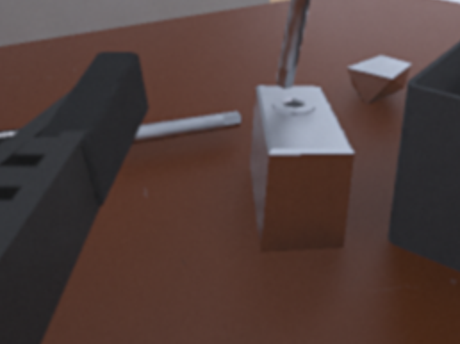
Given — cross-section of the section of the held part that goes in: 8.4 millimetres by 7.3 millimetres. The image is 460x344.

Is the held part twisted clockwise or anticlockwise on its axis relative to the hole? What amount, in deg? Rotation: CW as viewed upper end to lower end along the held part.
Can't tell exactly from this view: probably between 43 degrees clockwise and 2 degrees anticlockwise. A closer look or another angle would help.

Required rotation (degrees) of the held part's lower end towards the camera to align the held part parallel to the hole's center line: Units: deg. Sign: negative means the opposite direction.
11

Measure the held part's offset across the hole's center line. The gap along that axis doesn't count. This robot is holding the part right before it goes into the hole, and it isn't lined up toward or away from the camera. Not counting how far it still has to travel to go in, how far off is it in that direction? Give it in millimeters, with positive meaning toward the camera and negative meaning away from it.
-5.3 mm

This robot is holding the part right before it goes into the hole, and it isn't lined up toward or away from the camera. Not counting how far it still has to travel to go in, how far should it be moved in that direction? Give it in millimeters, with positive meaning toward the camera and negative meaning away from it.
+5.3 mm

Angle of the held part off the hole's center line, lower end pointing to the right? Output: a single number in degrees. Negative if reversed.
-5

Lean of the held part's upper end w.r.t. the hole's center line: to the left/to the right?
right

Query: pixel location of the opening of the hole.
(294, 103)

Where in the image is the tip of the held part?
(284, 84)

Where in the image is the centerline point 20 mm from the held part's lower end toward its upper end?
(291, 45)

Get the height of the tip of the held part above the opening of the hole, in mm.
6.0 mm

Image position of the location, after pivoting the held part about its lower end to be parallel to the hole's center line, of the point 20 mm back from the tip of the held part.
(287, 41)

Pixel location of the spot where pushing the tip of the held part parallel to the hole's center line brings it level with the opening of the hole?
(282, 97)
